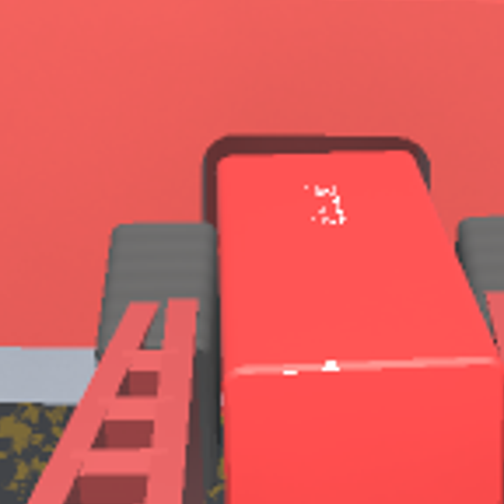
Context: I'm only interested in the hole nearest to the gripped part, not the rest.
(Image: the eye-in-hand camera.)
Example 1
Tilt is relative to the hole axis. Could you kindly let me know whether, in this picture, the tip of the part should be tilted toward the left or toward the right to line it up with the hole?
The tip should be tilted toward the right.

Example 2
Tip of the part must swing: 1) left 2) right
2

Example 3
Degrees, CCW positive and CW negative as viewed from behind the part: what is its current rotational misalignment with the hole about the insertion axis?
2°

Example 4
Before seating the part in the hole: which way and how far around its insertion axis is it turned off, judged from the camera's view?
counterclockwise 2°

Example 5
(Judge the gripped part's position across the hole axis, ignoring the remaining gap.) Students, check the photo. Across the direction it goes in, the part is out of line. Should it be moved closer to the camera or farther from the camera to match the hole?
Farther

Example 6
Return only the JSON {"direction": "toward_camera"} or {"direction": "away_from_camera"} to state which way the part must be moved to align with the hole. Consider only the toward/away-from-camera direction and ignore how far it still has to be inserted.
{"direction": "away_from_camera"}

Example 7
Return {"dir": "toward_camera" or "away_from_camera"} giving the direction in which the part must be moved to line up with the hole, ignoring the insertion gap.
{"dir": "away_from_camera"}
